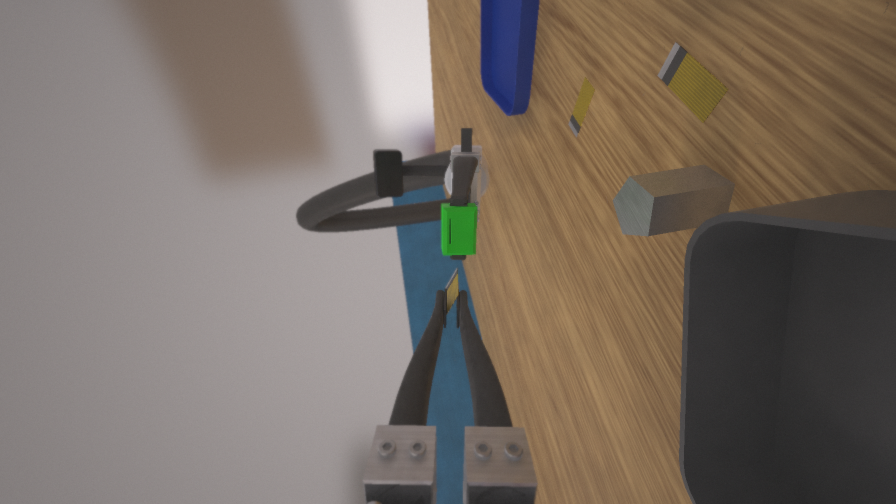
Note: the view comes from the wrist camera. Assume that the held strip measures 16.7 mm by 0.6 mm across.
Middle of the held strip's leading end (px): [451, 277]
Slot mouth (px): [450, 231]
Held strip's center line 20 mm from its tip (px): [451, 290]
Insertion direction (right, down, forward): [-0.08, -0.33, 0.94]
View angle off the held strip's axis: 24°
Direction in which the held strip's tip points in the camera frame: [0.01, -0.34, 0.94]
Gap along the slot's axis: 0 mm
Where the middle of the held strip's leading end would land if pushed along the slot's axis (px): [451, 277]
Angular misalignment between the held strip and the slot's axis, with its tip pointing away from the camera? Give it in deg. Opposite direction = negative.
+1
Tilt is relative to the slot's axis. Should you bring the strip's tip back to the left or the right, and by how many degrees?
The left, 5°
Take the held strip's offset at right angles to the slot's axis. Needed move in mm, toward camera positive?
32 mm
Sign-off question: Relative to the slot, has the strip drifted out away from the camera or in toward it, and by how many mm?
Out away from the camera, 32 mm
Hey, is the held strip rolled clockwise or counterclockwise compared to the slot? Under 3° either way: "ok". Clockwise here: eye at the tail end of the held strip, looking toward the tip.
Clockwise
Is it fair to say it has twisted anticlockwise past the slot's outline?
No
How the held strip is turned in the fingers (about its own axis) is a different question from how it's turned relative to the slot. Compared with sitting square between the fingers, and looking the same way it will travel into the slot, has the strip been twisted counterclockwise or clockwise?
clockwise
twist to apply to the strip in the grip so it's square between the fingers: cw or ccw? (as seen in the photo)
ccw
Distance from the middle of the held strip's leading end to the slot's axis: 33 mm
